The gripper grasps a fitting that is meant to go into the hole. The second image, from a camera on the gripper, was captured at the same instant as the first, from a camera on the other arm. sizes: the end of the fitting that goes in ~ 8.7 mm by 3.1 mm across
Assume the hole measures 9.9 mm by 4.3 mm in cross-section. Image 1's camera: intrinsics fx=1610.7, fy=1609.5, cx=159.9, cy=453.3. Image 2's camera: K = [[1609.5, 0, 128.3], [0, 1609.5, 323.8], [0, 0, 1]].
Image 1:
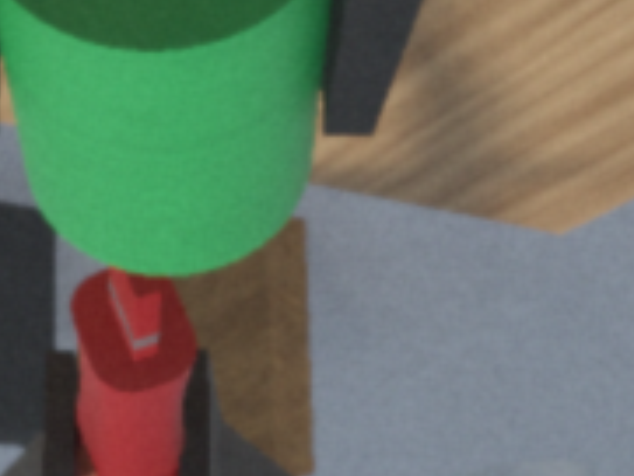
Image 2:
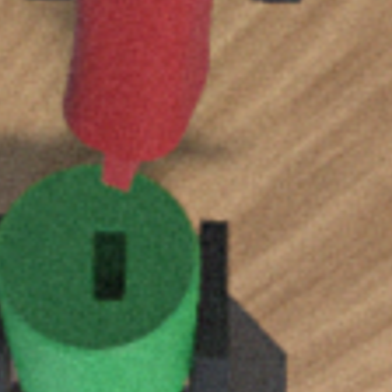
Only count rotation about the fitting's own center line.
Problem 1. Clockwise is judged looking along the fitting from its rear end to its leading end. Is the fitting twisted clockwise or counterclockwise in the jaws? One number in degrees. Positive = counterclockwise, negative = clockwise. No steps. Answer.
-21

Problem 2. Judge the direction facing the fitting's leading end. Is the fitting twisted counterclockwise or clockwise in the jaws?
counterclockwise
